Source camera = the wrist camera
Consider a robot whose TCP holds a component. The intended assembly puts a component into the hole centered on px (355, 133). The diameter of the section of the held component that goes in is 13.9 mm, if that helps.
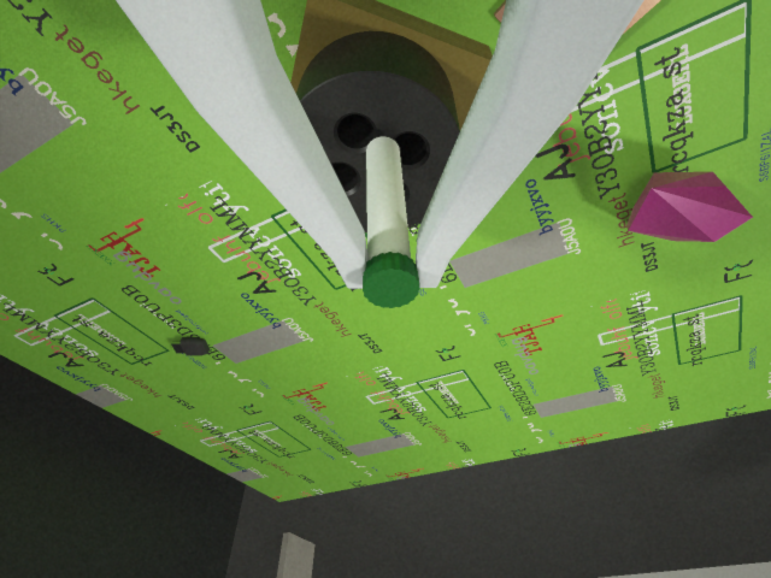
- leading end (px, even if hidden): [382, 150]
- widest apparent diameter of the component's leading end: 30 px
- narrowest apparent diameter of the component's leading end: 27 px
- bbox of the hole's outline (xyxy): [337, 116, 373, 150]
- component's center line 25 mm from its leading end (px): [384, 185]
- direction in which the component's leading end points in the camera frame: [-0.04, -0.73, 0.69]
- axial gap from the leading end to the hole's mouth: 5.2 mm
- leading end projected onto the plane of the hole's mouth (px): [383, 144]

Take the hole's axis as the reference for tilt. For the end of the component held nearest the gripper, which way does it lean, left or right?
right

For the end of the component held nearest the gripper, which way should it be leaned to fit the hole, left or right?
left

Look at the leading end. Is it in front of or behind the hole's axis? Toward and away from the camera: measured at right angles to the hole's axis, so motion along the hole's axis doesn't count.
behind

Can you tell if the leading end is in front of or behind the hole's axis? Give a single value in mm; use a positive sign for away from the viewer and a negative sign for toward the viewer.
3.6
